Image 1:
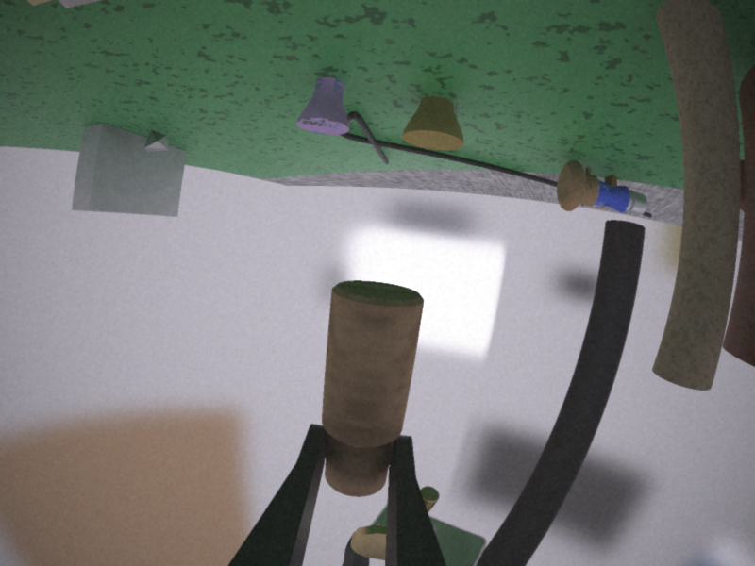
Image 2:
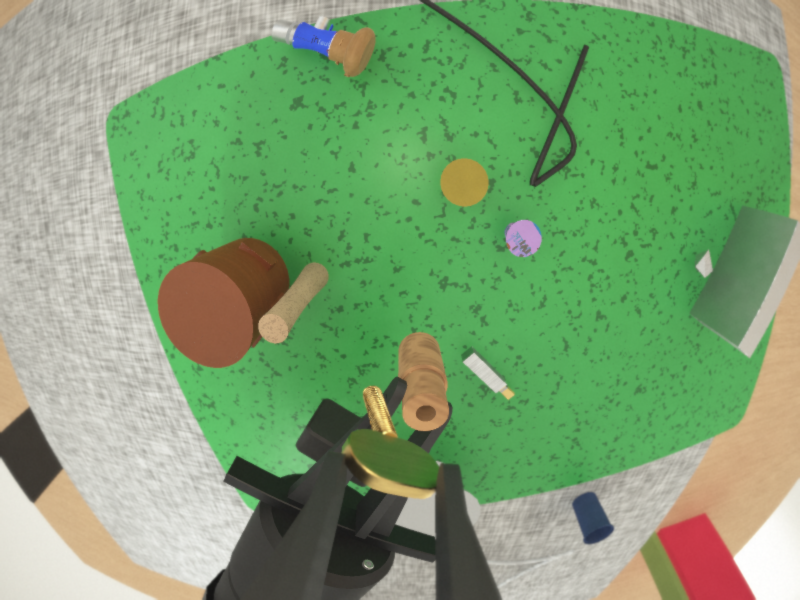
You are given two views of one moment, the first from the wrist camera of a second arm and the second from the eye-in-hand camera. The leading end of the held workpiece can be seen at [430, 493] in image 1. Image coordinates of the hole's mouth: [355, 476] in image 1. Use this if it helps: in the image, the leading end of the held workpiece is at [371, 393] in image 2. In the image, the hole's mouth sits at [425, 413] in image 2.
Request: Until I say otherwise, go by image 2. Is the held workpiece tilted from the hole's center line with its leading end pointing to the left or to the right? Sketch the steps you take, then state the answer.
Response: Leading end at [371, 393]
30 mm back along its center line: [392, 458]
If it were straight, that would be at [363, 458]
The difference has a component of 29.0 px to the right
At about 4.15 px/mm, that's 29.0 / 4.15 = 7.0 mm
Its back end leans asin(7.0 / 30) = 13° that way, so its leading end points to the left
Final answer: left
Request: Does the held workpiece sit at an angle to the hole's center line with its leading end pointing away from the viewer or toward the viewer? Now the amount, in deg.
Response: toward, 1°
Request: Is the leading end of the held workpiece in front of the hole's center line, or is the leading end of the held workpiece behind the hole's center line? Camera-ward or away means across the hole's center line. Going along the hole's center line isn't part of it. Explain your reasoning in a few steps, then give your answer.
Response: Image 2: leading end at [371, 393], hole at [425, 413]
Image 1: leading end at [430, 493], hole at [355, 476]
Let g be the gap along the axis, d the offset away from image 2's camera, and s the offset to the right in image 2
s ≈ -17.5 mm
In image 2 it looks -8.0 mm out along the axis: 0.59 g + 0.8 d + 0.1 s = -8.0
In image 1 it looks 21.0 mm across the axis (right is positive): -0.51 d - 0.86 s = 21.0
Solving: g = 5.2 mm, d = -11.7 mm
Final answer: in front
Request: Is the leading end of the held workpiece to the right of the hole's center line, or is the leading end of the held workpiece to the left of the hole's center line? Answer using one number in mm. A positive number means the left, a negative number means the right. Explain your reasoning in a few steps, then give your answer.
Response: Leading end at [371, 393], hole at [425, 413]
Gap along the axis ≈ 5.5 mm
Pushed straight in, it lands at [373, 384]
Its miss has a component of 52.9 px to the left
Scale that way ≈ 3.03 px/mm
Offset = 52.9 / 3.03 = 17.5 mm
Final answer: 17.5
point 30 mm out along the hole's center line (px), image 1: [347, 540]
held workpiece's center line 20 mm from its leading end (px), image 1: [403, 528]
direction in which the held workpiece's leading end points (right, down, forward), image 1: [0.32, -0.90, -0.28]
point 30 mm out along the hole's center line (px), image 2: [432, 476]
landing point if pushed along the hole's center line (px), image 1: [434, 479]
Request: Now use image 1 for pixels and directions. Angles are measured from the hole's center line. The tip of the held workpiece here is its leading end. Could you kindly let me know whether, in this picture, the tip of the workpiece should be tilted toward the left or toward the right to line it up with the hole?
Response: The tip should be tilted toward the left.
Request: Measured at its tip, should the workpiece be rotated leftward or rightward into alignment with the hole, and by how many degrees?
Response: Leftward, 13°
